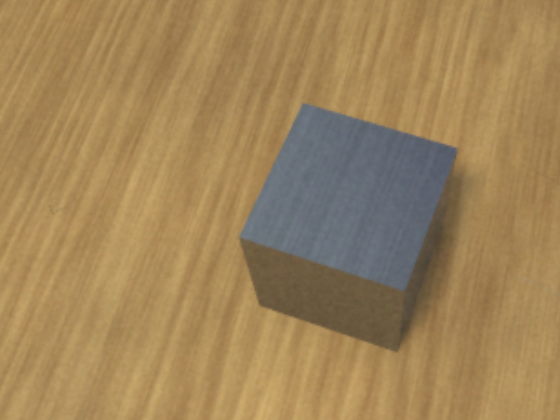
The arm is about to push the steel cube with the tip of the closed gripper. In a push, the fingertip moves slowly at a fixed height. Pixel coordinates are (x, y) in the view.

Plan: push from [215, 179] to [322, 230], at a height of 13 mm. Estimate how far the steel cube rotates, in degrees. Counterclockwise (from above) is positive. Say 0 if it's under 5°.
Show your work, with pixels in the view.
In the view, it goes mostly right.
The center of mass is at [351, 232]. Projected to the push's height, it's at [352, 243].
The push's line passes through the center of mass.
Pushing right, through the center of mass, slides it with almost no turn.
Answer: 0
